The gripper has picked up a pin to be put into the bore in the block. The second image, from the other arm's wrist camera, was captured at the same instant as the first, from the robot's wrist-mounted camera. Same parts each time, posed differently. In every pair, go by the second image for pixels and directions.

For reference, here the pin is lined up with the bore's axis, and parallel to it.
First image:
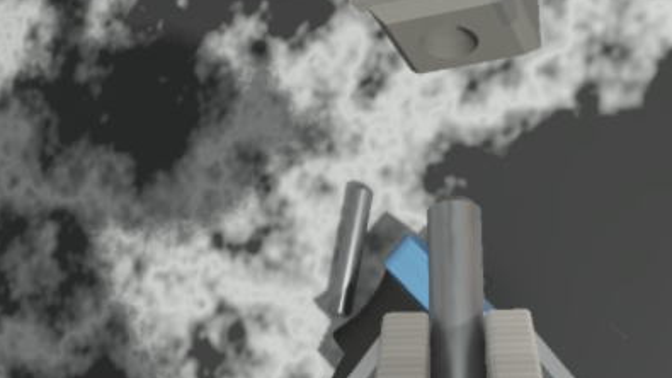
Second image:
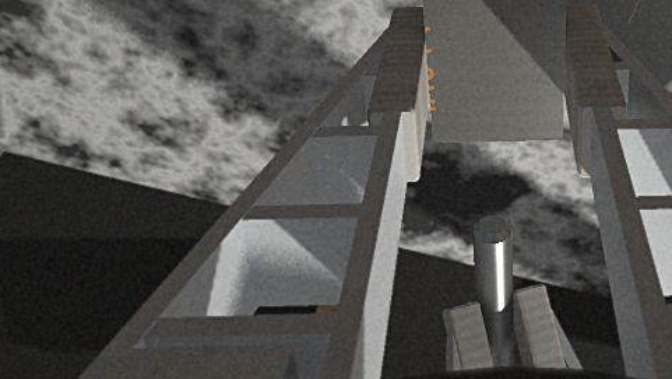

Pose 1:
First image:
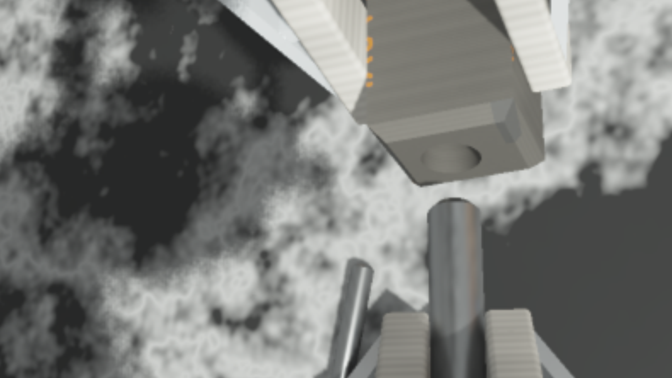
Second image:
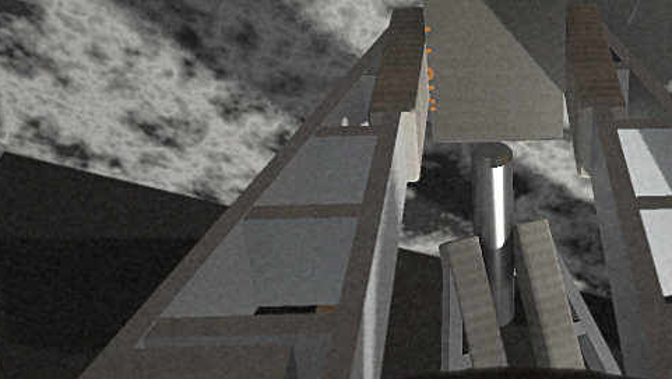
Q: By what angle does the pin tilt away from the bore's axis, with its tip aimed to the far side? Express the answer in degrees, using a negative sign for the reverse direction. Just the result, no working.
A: 0
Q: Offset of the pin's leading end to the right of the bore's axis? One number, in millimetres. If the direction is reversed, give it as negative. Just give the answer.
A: 0.2
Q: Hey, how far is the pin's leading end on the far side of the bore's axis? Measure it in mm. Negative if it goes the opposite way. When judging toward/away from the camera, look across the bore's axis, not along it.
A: -0.1
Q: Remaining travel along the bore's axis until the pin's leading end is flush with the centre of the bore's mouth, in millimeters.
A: 8.7 mm

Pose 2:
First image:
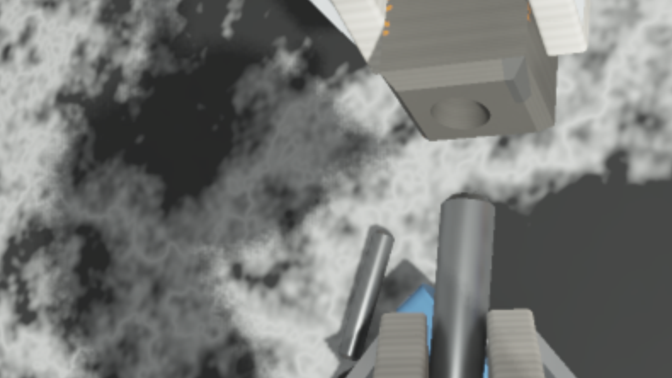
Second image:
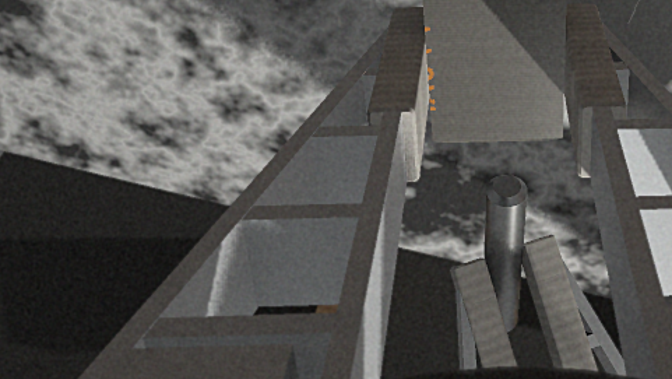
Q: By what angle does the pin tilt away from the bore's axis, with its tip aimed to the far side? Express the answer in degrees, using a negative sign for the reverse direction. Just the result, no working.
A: -8
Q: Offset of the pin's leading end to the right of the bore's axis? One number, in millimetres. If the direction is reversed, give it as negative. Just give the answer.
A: 3.3
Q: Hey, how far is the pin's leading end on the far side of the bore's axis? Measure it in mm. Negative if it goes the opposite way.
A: -2.1
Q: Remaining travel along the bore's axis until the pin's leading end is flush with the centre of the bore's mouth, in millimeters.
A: 17.0 mm

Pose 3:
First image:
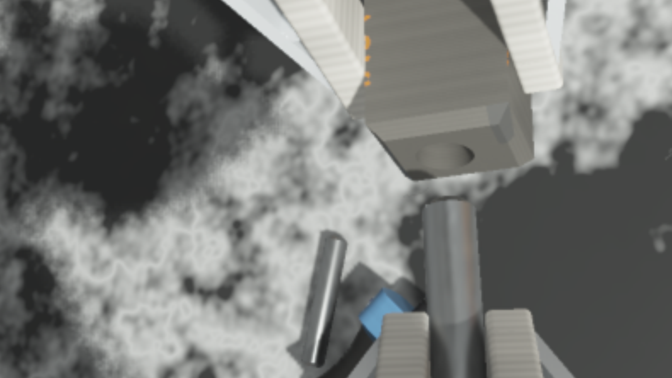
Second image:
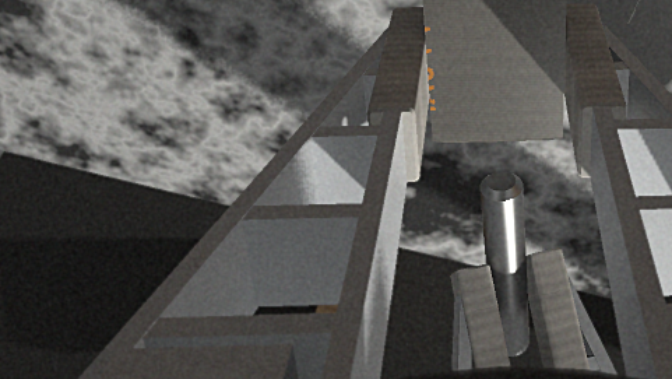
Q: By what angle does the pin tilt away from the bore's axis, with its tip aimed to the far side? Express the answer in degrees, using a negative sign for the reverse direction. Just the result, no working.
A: -1
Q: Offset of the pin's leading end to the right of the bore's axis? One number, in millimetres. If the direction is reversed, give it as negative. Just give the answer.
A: 2.1
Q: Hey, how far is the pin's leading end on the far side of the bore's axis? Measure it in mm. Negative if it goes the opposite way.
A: -6.6
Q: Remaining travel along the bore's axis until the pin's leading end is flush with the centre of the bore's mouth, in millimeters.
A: 11.7 mm

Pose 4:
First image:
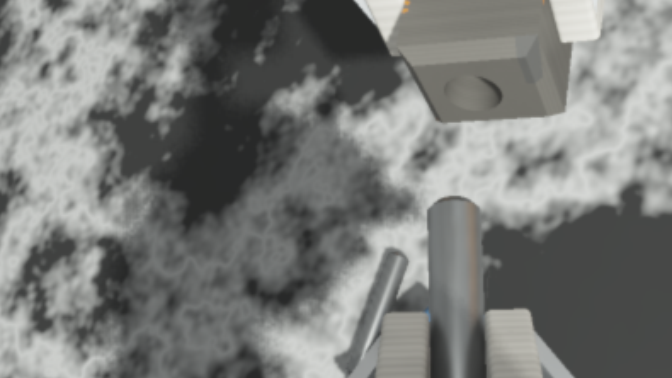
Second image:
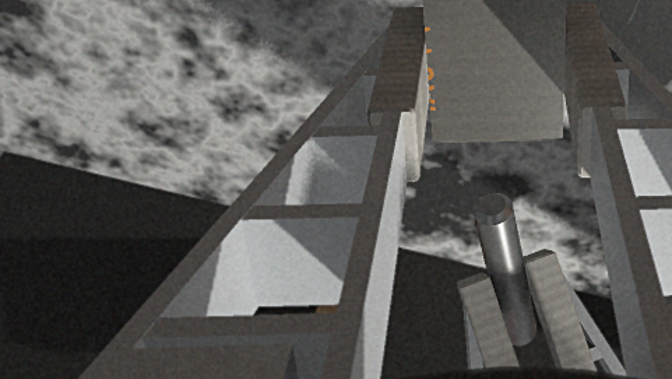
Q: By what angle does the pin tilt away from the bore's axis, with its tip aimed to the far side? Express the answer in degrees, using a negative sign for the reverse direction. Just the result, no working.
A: -8
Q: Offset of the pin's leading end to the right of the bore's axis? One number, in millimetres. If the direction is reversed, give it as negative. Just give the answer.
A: 0.0
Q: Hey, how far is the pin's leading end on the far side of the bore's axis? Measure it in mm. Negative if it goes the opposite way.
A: -1.5
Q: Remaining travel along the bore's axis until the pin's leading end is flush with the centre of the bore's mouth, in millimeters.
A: 22.5 mm
